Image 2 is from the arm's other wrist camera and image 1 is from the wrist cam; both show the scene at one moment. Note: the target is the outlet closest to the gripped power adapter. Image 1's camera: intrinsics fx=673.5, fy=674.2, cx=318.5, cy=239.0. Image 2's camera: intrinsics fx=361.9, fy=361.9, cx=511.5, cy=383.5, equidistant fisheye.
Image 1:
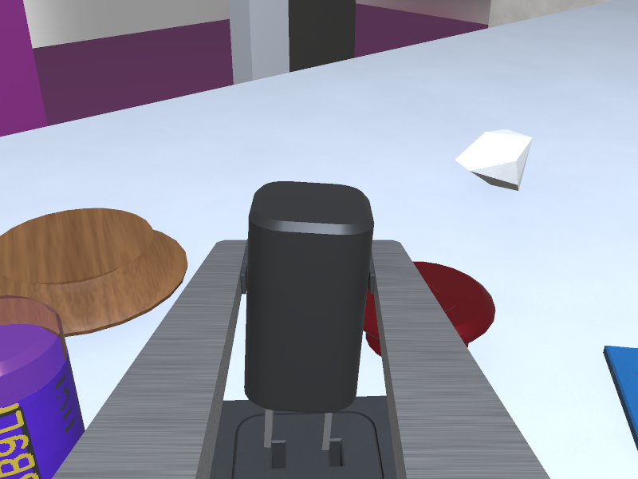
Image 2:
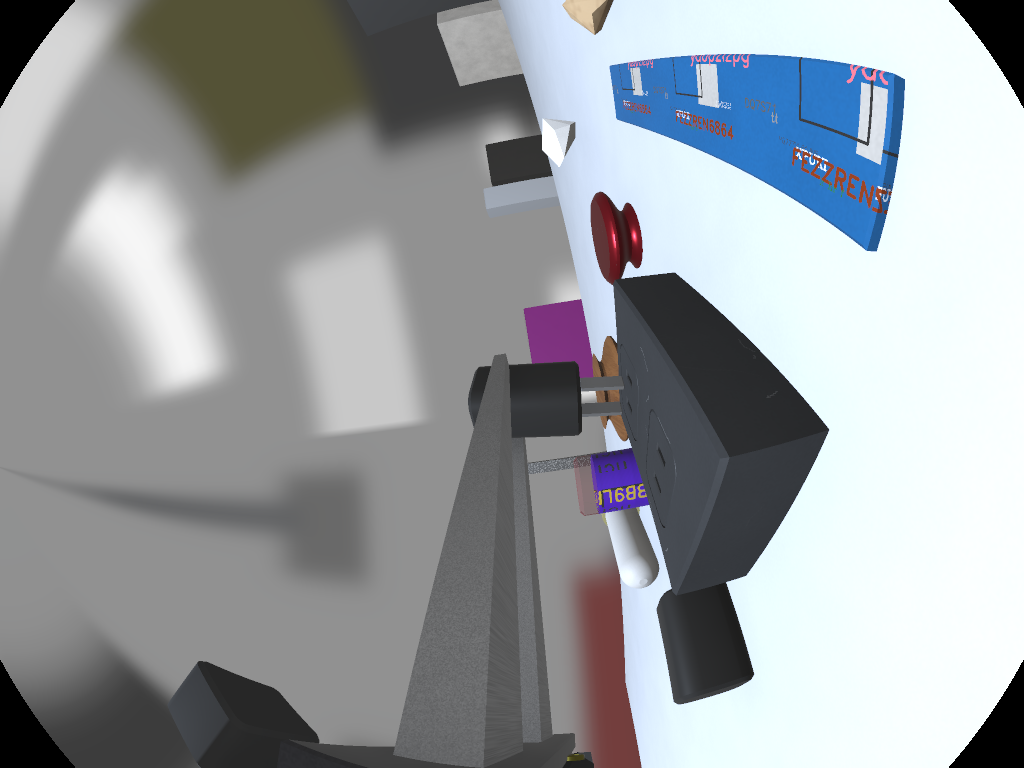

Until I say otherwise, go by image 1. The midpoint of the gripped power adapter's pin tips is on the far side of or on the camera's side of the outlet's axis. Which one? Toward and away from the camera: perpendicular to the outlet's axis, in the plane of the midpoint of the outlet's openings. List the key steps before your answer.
Image 1: tip at [296, 440], outlet at [306, 453]
Image 2: tip at [622, 395], outlet at [629, 392]
Let g be the gap along the axis, d the offset away from image 1's camera, and s the offset to the right in image 1
s ≈ -2.2 mm
In image 1 it looks 2.7 mm out along the axis: 0.7 g + 0.71 d + 0.01 s = 2.7
In image 2 it looks 2.7 mm out along the axis: 0.98 g + 0.15 d - 0.12 s = 2.7
Solving: g = 2.2 mm, d = 1.6 mm
=> far side
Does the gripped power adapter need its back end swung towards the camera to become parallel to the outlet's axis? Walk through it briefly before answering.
If it were straight, the gripped power adapter would be seen about 46° from end-on
It's seen about 50° from end-on
Its back end leans 50 - 46 = 4° away from the camera, so its tip points towards the camera
=> yes
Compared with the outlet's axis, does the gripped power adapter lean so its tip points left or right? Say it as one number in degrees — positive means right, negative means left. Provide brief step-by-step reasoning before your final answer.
Tip at [296, 440]
50 mm back along its center line: [310, 232]
If it were straight, that would be at [292, 242]
The difference has a component of 17.7 px right
At about 5.25 px/mm, that's 17.7 / 5.25 = 3.4 mm
Its back end leans asin(3.4 / 50) = 4° that way, so its tip points left
=> -4
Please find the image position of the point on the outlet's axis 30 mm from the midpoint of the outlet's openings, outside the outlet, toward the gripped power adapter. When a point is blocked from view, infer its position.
[305, 343]
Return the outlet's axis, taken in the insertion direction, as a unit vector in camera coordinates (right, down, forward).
[0.00, 0.88, 0.47]
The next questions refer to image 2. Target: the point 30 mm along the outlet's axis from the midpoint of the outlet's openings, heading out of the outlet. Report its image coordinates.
[550, 405]
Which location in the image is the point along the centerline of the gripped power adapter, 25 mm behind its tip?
[557, 398]
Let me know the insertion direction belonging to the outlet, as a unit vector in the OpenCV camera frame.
[0.98, -0.15, -0.12]
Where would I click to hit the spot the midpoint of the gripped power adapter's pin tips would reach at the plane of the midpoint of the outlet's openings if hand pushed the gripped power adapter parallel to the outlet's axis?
[628, 394]
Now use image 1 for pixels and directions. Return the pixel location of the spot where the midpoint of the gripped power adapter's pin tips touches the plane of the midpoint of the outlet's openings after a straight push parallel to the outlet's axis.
[296, 447]
